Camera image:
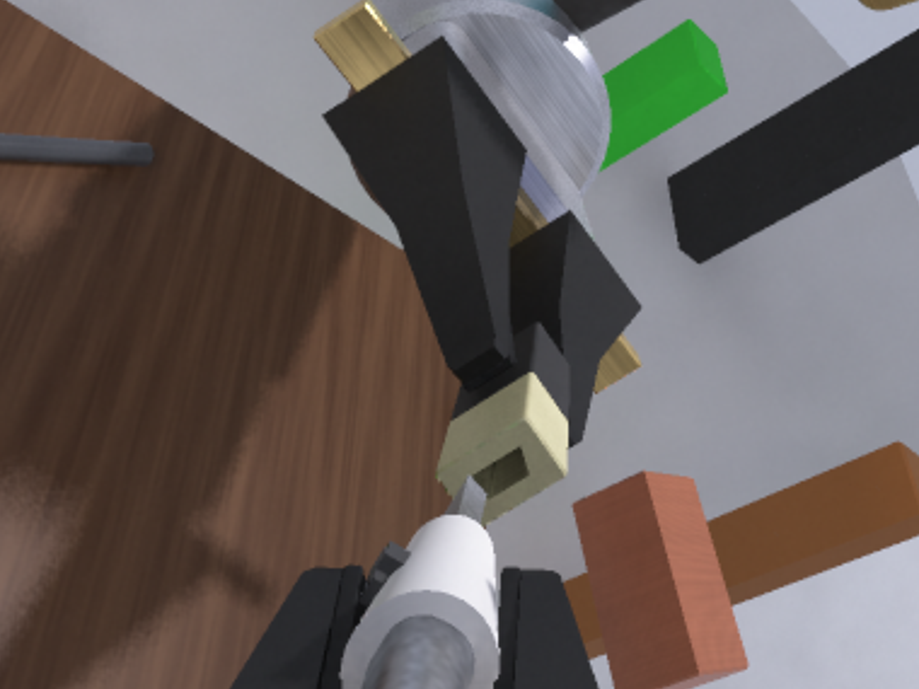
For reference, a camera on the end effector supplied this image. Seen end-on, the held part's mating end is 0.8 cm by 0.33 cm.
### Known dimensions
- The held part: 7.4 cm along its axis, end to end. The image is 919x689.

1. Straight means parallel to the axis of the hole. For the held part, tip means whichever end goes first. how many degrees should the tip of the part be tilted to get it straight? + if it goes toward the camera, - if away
+6.0°
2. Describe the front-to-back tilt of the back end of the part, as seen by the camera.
Leaning toward the camera
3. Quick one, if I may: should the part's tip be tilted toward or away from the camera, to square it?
Toward
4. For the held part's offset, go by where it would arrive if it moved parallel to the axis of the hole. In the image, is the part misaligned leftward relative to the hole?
Yes
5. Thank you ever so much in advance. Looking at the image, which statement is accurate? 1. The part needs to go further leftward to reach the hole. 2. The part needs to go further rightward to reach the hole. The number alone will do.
2
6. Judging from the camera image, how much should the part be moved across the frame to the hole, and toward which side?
4 mm toward the right
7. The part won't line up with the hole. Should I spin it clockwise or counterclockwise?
Spin it 25.2° clockwise.
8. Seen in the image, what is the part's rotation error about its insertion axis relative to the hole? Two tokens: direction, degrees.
anticlockwise 25.2
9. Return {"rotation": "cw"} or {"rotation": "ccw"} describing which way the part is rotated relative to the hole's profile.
{"rotation": "ccw"}
